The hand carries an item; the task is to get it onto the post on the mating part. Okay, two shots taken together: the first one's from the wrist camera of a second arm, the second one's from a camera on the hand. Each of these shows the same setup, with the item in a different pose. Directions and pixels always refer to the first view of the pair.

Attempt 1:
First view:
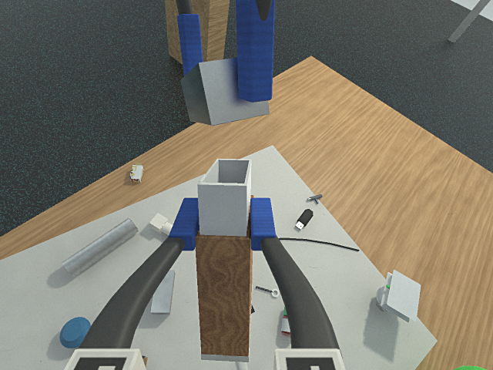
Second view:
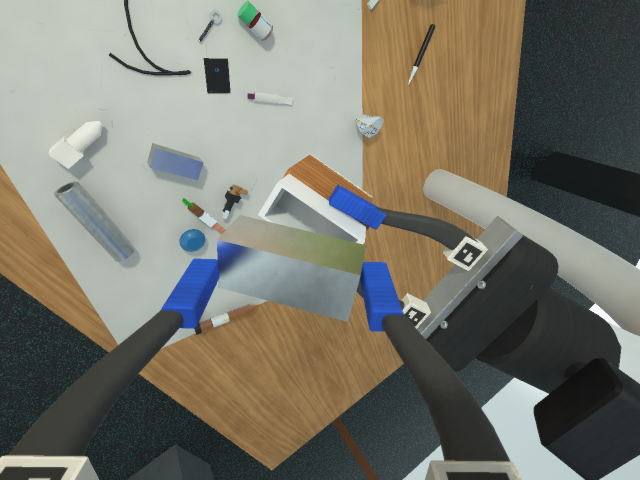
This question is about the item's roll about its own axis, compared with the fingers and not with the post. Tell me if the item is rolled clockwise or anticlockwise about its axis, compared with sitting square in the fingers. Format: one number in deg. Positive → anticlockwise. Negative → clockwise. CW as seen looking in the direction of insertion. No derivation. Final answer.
-7
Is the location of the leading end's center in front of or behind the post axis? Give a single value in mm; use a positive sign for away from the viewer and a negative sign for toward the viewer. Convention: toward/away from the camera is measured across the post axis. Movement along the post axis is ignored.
-0.5
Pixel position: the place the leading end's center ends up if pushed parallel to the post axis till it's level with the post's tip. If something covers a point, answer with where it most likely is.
(223, 169)

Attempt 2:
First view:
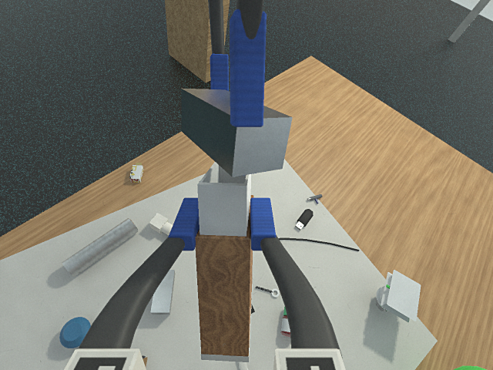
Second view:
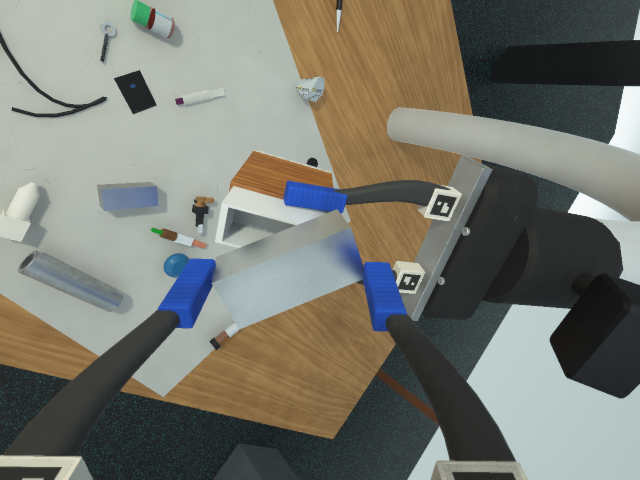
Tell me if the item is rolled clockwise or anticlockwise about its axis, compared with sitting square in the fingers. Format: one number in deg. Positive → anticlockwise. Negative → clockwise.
+20
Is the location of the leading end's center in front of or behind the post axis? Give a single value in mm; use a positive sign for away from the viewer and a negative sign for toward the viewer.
-7.6
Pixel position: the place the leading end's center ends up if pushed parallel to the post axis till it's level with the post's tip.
(226, 173)

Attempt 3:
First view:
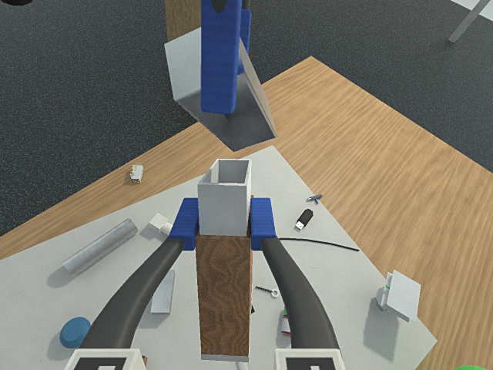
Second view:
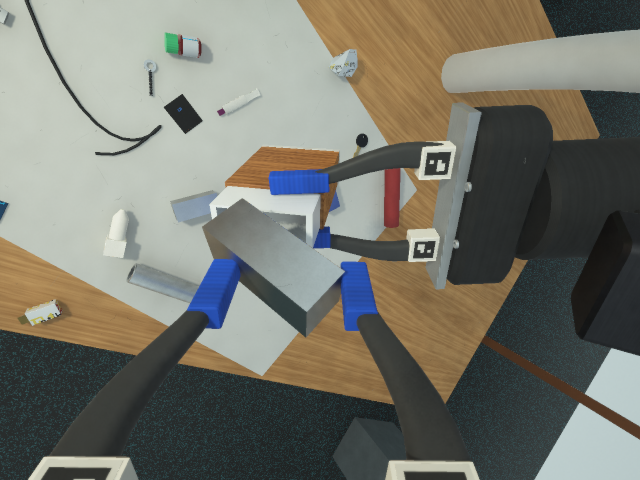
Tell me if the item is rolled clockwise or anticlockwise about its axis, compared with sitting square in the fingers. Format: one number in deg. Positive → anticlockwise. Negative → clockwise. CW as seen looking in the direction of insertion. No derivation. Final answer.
-2
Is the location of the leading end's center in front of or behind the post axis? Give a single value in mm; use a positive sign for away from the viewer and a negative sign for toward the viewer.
-22.3
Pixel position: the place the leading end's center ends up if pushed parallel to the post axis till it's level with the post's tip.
(237, 182)

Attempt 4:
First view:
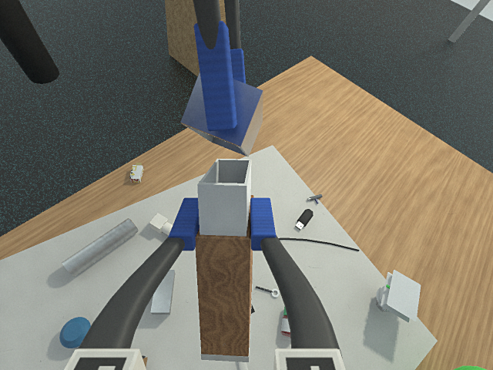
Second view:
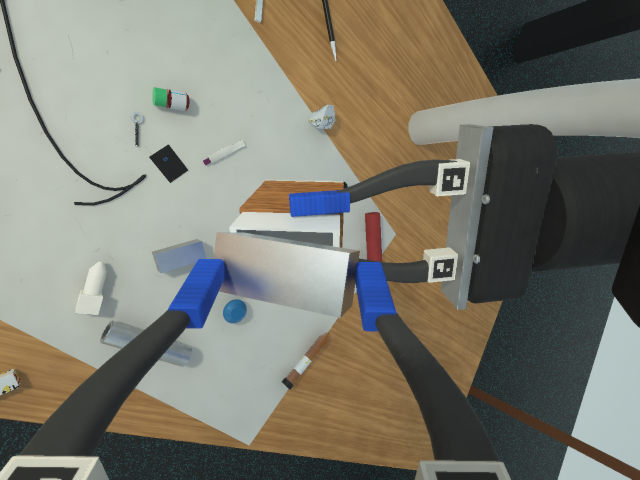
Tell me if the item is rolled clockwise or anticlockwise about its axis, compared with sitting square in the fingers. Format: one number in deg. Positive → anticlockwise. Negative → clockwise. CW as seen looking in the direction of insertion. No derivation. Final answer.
-7
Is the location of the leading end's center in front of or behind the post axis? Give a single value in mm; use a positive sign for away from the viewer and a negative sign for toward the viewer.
-6.5
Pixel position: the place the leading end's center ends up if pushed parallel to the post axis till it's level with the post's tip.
(222, 172)
